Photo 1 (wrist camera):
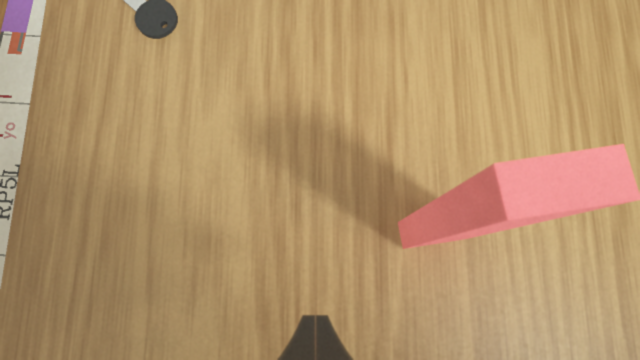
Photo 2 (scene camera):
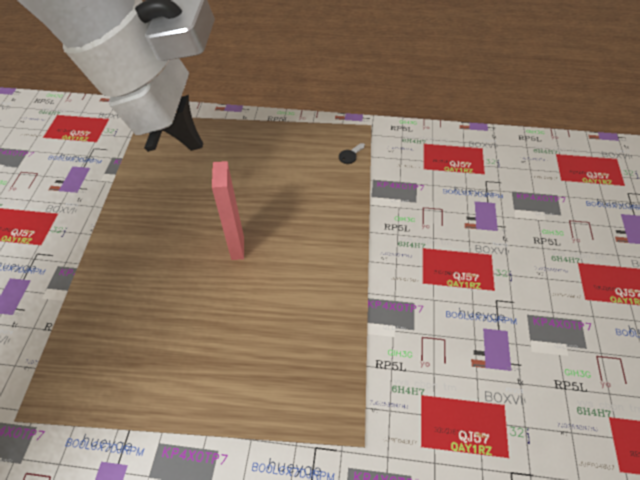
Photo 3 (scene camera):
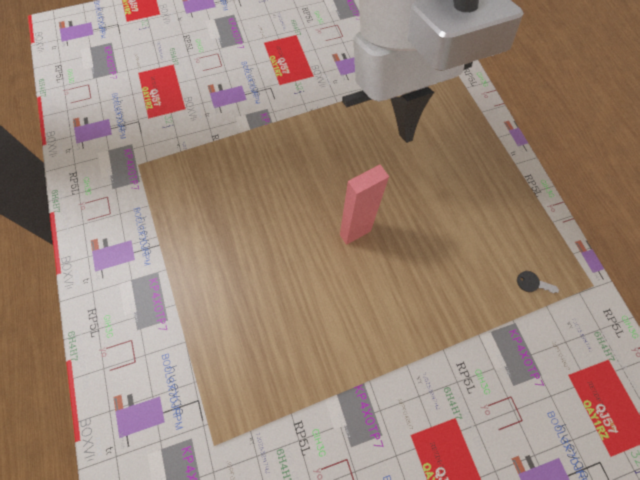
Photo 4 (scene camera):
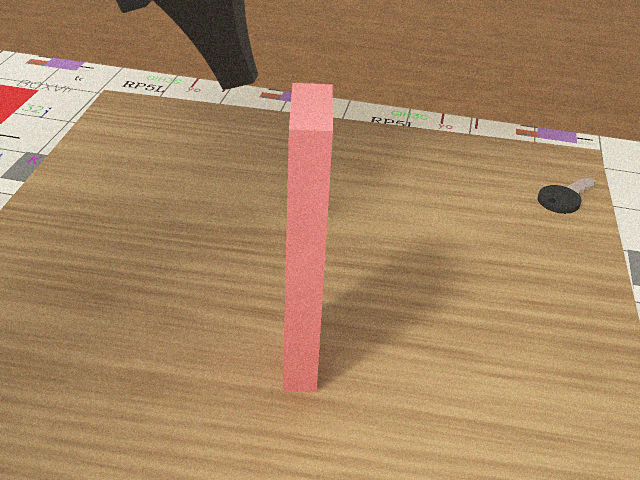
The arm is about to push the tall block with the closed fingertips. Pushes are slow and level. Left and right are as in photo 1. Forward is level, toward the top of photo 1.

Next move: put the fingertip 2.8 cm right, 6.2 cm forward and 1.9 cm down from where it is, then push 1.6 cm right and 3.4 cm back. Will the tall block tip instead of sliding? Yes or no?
Yes
